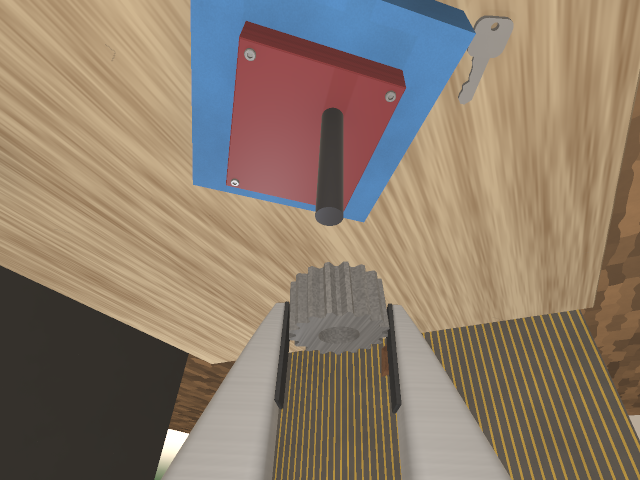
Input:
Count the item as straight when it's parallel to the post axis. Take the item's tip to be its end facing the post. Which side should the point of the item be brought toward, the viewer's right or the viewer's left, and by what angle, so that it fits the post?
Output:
The viewer's right, 4°
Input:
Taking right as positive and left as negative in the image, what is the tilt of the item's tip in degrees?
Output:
-4°
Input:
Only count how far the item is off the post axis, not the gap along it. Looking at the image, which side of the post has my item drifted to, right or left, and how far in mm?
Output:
Right, 3.0 mm
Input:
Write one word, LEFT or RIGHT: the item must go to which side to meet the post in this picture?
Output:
LEFT
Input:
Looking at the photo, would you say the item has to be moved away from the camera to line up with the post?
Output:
Yes
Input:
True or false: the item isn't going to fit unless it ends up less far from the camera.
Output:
False
